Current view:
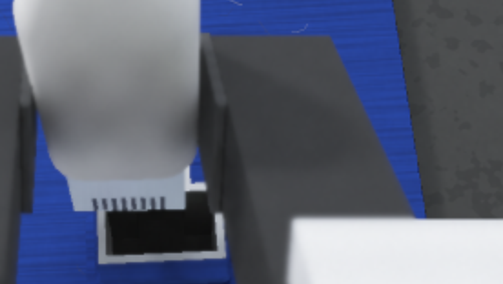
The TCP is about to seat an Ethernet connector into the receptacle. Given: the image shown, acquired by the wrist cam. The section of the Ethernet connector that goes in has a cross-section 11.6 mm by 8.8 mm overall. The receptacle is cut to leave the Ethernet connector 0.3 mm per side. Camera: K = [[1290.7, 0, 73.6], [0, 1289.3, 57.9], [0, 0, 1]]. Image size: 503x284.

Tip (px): (129, 181)
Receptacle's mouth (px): (160, 222)
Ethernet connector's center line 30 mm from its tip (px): (114, 55)
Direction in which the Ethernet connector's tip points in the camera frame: [0.08, 0.45, 0.89]
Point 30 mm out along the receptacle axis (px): (151, 108)
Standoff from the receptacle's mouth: 7.3 mm
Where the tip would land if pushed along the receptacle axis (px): (132, 205)
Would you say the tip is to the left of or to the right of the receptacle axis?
Left
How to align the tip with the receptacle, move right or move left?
Right
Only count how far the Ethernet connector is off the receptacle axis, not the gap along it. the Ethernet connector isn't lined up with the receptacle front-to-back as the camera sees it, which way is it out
back, away from the camera
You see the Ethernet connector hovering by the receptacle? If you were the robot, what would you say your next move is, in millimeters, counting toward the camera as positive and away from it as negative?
+2.3 mm
